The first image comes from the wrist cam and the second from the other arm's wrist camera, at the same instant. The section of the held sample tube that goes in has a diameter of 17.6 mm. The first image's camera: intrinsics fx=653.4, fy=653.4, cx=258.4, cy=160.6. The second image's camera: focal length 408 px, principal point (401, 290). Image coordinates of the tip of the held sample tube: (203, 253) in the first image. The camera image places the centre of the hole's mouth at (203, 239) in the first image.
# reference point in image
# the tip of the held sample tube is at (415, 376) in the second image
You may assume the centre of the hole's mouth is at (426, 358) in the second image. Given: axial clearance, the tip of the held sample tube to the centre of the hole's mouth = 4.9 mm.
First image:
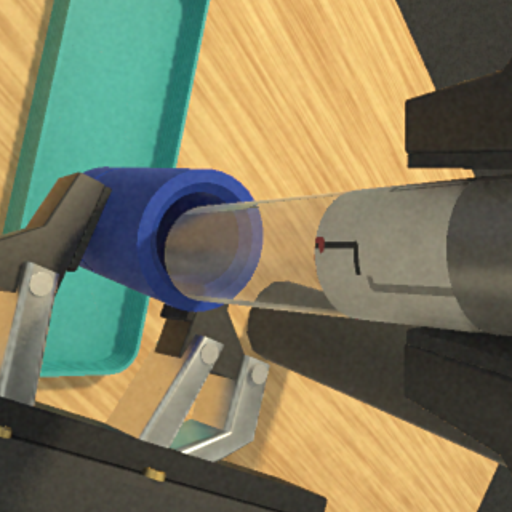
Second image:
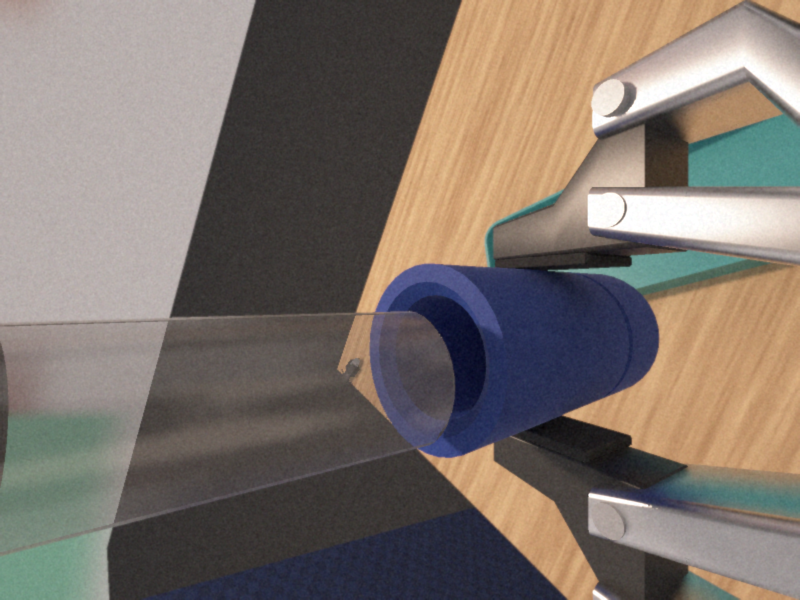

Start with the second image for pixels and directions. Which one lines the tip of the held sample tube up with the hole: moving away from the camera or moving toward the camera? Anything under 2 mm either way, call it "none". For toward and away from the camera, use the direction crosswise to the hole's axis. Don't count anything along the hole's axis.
away
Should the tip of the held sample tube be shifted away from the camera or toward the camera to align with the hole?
away
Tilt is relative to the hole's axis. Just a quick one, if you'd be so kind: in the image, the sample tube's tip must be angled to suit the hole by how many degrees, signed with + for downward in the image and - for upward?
-2°
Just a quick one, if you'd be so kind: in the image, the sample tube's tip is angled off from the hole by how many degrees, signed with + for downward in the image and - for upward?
+2°
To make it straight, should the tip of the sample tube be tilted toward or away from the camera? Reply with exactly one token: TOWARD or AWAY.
AWAY
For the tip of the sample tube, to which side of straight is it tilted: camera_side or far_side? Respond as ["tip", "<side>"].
["tip", "camera_side"]
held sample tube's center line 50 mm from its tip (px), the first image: (410, 253)
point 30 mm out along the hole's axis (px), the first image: (294, 258)
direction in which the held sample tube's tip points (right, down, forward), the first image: [-0.60, 0.11, 0.80]
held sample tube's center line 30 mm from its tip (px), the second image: (154, 412)
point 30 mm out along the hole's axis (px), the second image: (210, 391)
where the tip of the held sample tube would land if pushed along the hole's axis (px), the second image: (440, 371)
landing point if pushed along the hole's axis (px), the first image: (191, 250)
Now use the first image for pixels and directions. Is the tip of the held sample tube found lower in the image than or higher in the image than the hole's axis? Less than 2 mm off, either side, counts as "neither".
lower
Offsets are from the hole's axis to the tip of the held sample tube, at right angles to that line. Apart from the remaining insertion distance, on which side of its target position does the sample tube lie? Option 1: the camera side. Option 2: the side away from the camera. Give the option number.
1
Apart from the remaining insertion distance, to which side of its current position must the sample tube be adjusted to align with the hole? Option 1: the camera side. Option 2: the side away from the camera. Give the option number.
2
